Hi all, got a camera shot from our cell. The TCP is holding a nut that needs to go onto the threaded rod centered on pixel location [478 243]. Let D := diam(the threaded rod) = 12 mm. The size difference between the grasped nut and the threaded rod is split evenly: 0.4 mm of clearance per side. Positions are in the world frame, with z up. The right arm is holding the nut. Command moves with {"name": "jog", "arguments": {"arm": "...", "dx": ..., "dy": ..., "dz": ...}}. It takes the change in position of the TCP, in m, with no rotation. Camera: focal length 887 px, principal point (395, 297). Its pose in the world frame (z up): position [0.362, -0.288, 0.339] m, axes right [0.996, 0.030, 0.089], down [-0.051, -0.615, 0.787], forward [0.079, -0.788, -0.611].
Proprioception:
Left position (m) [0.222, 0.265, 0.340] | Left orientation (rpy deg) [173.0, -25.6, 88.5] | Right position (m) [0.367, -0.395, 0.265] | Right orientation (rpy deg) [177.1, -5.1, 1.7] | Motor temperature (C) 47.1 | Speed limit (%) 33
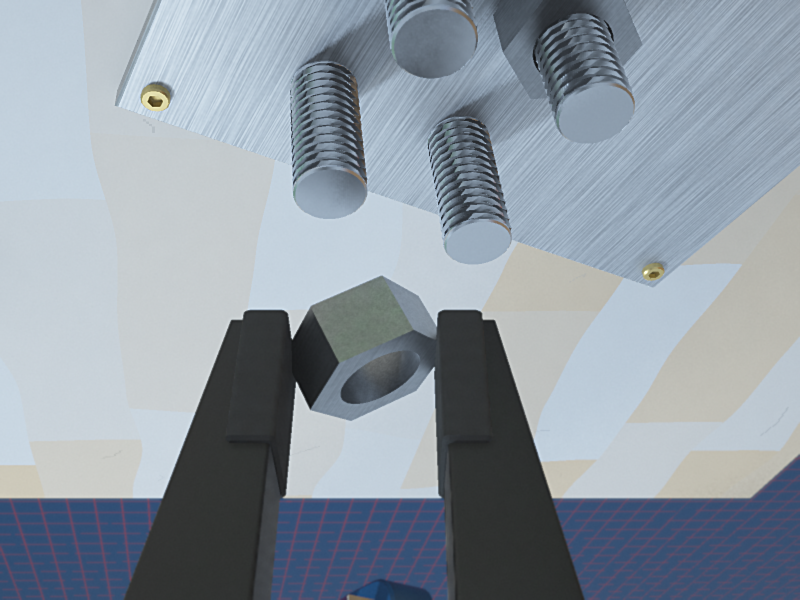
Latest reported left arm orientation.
[173.0, -25.6, 88.5]

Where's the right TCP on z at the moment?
0.265

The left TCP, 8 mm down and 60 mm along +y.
{"name": "jog", "arguments": {"arm": "left", "dx": 0.000, "dy": 0.060, "dz": -0.008}}
